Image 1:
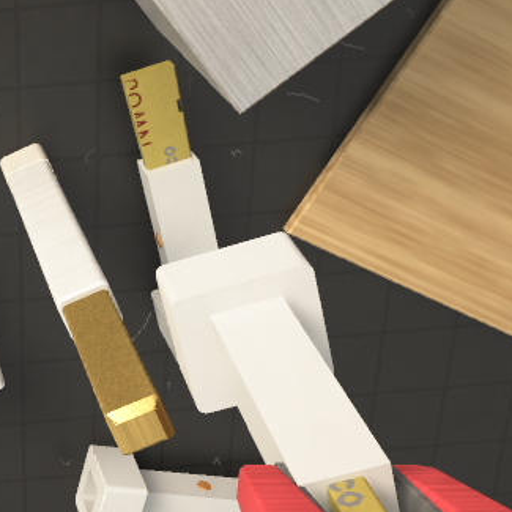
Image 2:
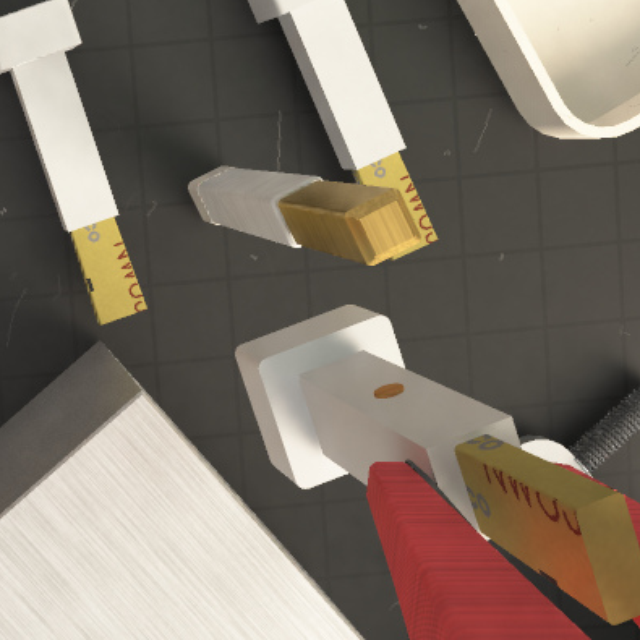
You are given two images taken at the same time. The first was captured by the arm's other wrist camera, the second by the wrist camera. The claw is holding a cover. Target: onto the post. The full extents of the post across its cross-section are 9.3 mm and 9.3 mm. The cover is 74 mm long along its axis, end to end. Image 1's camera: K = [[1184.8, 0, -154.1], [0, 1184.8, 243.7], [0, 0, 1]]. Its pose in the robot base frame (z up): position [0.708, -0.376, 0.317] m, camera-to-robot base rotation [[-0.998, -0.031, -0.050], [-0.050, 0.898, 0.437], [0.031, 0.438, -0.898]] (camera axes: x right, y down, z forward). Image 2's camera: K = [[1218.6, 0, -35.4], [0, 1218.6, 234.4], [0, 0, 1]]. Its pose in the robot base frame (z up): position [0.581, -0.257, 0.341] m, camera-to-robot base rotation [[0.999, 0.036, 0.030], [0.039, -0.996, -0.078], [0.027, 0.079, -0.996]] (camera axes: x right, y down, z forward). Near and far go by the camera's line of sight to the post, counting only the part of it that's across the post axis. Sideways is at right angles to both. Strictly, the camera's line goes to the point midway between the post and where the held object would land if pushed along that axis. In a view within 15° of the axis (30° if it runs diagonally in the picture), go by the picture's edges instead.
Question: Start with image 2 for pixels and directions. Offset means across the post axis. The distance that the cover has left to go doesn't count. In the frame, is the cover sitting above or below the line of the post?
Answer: Below
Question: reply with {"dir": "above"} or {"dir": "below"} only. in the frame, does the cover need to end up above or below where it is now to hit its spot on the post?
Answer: {"dir": "above"}
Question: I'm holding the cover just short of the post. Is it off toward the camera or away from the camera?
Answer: It's off toward the camera.
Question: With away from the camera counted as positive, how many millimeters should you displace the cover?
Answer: 1 mm
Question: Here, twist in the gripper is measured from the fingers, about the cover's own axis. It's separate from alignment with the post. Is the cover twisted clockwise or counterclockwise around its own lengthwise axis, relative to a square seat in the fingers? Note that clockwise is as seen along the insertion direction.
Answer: Counterclockwise
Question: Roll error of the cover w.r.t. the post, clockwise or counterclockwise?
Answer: Clockwise
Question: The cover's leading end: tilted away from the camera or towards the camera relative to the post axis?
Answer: Towards
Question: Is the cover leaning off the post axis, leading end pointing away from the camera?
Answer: No
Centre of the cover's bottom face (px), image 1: (232, 304)
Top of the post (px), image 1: (142, 431)
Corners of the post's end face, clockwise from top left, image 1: (114, 423), (155, 406), (170, 438), (129, 455)
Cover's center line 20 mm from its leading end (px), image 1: (272, 373)
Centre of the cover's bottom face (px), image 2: (314, 385)
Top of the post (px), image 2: (386, 228)
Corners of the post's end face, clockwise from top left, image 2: (355, 217), (397, 196), (417, 238), (375, 259)
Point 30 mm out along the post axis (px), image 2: (475, 245)
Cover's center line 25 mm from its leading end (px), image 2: (384, 426)
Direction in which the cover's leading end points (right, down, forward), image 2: [-0.09, -0.09, 0.99]
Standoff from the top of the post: 1 mm
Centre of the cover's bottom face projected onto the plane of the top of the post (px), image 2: (312, 384)
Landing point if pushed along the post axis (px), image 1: (231, 301)
